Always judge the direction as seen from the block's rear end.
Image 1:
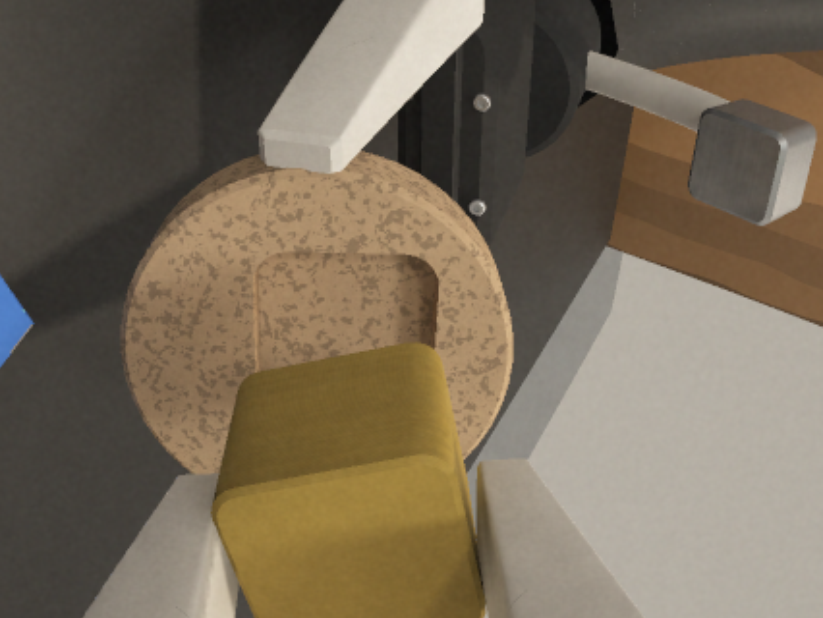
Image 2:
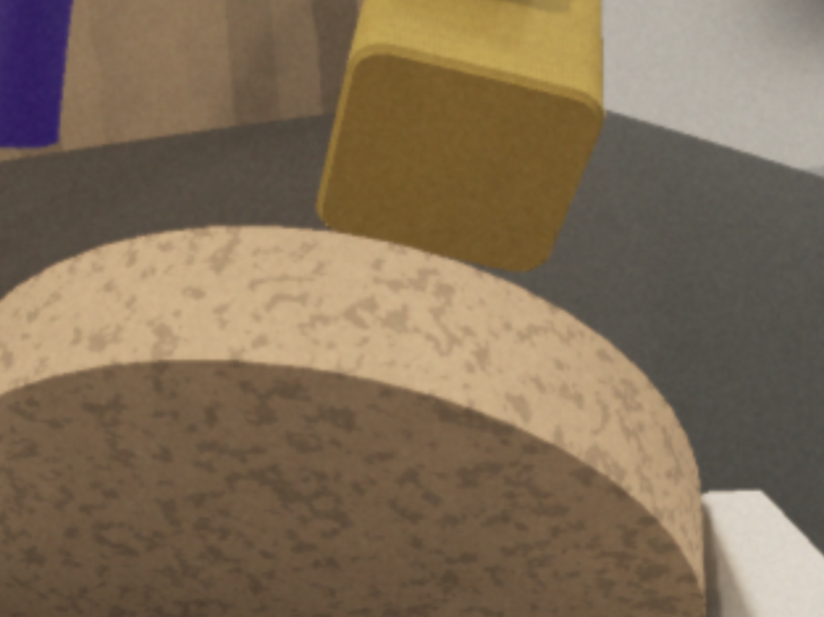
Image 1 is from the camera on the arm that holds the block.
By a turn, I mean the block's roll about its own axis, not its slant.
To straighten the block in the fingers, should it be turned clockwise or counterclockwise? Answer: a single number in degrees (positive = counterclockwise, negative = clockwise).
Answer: -10

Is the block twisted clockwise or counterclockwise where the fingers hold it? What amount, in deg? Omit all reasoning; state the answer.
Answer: Counterclockwise, 10 degrees
